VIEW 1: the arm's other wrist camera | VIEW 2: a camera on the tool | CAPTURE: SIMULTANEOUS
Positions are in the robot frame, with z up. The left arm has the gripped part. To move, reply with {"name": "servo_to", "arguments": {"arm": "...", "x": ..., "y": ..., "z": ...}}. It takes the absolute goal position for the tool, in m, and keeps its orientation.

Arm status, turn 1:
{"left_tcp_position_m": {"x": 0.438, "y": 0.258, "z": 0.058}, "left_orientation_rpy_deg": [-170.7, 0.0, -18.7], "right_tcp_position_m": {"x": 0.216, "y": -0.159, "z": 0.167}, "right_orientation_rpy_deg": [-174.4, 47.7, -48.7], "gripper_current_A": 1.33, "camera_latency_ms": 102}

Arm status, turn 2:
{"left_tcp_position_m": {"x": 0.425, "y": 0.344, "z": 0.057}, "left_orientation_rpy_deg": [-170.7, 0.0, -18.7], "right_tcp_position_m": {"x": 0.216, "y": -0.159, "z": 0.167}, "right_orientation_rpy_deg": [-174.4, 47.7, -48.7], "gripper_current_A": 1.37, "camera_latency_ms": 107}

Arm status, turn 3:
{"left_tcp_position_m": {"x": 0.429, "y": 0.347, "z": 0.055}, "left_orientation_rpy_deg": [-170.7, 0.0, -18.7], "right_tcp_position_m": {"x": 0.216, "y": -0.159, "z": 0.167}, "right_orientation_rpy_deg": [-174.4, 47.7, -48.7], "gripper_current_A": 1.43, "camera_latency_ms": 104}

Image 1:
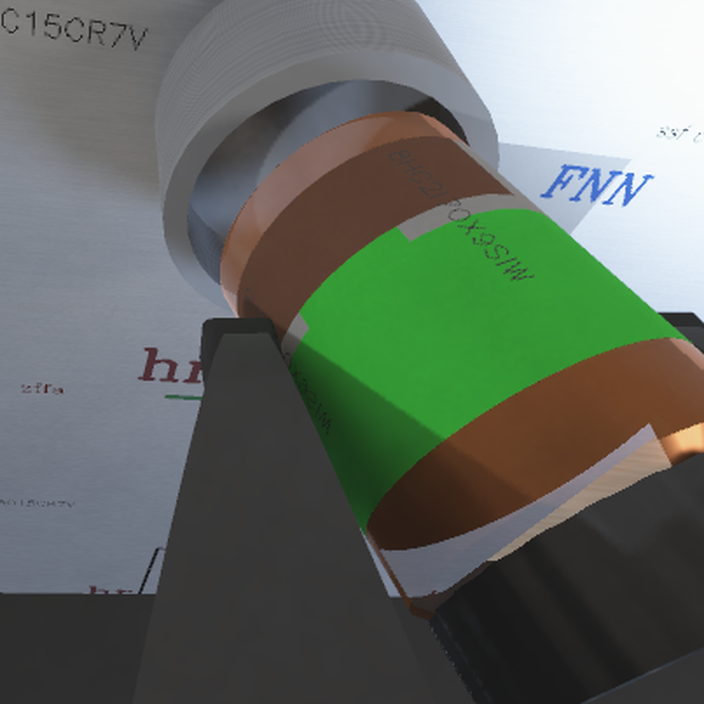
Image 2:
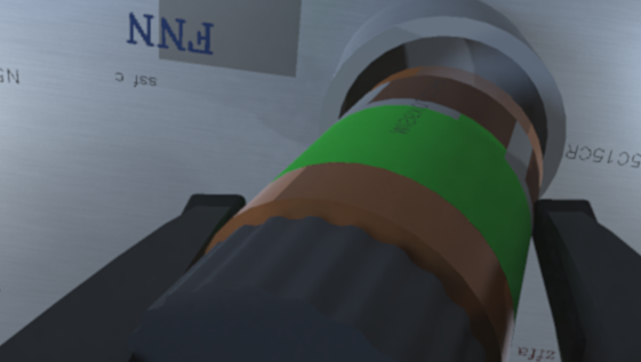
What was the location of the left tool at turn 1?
{"x": 0.438, "y": 0.258, "z": 0.058}
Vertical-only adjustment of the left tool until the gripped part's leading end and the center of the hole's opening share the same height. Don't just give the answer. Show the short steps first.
Now at {"x": 0.429, "y": 0.347, "z": 0.055}
Move by {"x": 0.000, "y": 0.000, "z": -0.005}
x: 0.429 + 0.000 = 0.429
y: 0.347 + 0.000 = 0.347
z: 0.055 - 0.005 = 0.050
Answer: {"name": "servo_to", "arguments": {"arm": "left", "x": 0.429, "y": 0.347, "z": 0.050}}
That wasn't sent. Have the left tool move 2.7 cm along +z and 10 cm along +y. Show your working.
Now at {"x": 0.429, "y": 0.347, "z": 0.055}
Move by {"x": 0.000, "y": 0.100, "z": 0.027}
x: 0.429 + 0.000 = 0.429
y: 0.347 + 0.100 = 0.447
z: 0.055 + 0.027 = 0.082
Answer: {"name": "servo_to", "arguments": {"arm": "left", "x": 0.429, "y": 0.447, "z": 0.082}}
